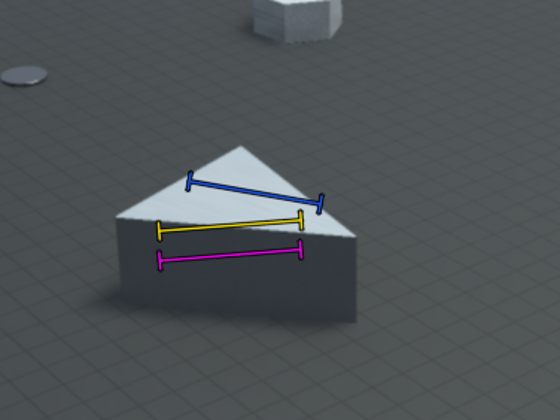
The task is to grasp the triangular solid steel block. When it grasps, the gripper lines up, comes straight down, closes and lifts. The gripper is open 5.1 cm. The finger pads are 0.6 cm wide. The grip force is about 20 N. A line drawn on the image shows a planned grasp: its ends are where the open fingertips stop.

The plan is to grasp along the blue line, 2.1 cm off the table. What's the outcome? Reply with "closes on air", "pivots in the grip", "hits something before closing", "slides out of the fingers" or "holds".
slides out of the fingers
